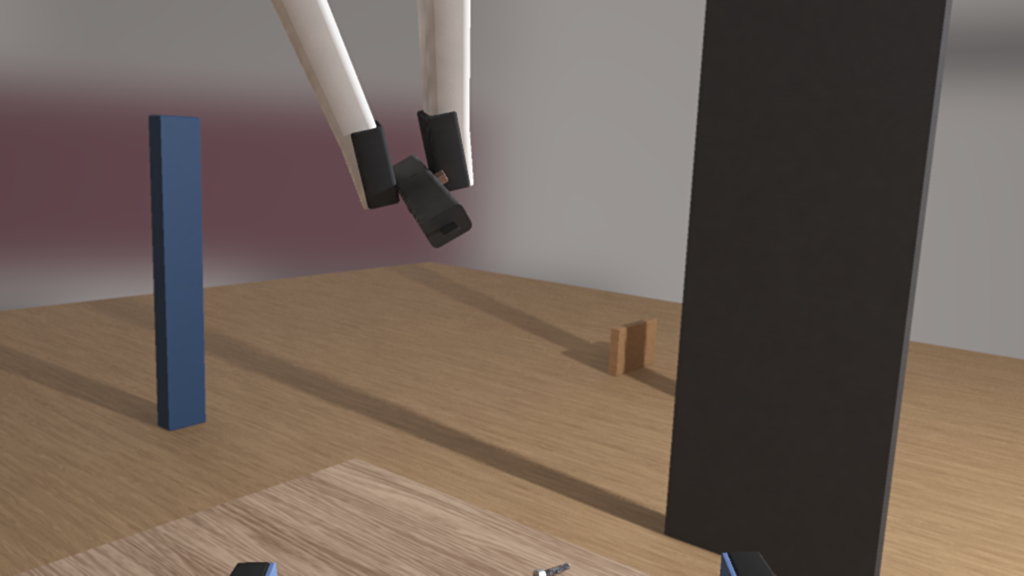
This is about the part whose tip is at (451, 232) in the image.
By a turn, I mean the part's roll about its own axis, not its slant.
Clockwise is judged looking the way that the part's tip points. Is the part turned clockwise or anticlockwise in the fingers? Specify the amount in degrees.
clockwise, 17 degrees
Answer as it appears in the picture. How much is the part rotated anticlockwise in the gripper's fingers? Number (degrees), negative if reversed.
17
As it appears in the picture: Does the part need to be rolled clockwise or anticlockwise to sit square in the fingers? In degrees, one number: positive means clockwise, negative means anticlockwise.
17
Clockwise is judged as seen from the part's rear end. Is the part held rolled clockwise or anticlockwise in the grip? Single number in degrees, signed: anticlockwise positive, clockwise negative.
-17
